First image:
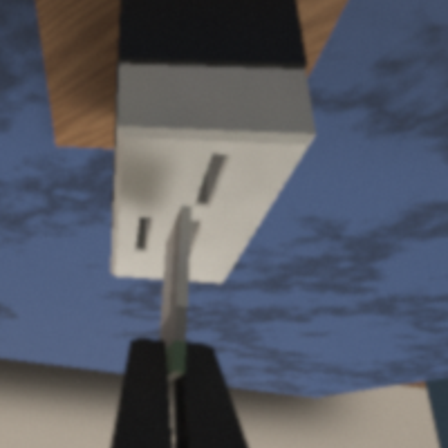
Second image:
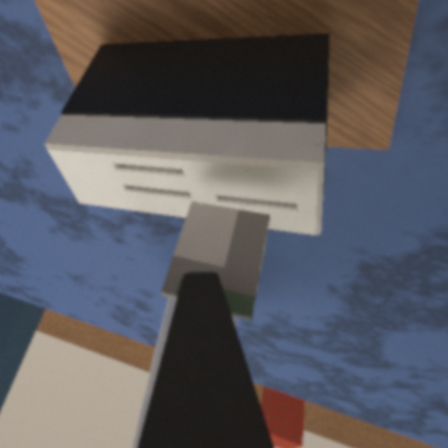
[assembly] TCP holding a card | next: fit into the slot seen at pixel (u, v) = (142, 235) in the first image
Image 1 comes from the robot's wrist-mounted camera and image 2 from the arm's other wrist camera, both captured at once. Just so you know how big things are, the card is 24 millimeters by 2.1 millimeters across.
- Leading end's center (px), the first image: [177, 225]
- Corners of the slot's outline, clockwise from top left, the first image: [139, 218], [151, 218], [144, 251], [135, 250]
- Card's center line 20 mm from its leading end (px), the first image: [172, 316]
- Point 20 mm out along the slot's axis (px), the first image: [141, 310]
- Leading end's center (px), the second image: [229, 209]
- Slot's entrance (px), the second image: [148, 169]
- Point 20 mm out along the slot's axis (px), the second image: [129, 219]
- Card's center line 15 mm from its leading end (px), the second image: [218, 250]
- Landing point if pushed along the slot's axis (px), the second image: [233, 189]
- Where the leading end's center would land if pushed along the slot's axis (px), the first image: [177, 193]

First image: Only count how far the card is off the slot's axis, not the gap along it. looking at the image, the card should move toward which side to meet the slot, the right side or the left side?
the left side

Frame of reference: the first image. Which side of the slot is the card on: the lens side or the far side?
the lens side

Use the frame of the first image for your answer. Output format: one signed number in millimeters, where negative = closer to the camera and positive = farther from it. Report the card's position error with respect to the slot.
-27.4

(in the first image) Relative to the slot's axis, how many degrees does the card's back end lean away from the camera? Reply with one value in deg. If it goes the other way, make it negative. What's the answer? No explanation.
+2

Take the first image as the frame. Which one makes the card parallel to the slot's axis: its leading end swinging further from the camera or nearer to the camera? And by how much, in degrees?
Further, 2 degrees

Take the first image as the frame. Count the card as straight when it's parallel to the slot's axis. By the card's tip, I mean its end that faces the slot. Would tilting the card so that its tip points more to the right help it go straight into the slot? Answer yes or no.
no

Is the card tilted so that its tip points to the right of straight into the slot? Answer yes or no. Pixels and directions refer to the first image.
yes

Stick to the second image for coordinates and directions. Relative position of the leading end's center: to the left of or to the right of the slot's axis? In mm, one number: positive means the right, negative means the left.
+28.5

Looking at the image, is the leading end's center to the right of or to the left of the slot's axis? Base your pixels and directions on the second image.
Right

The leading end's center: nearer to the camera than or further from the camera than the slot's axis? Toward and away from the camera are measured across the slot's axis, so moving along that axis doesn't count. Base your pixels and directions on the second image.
Nearer

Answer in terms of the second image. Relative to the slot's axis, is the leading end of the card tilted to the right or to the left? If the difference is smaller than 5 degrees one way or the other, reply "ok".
ok

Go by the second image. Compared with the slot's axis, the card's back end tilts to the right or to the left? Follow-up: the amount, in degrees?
Left, 3 degrees
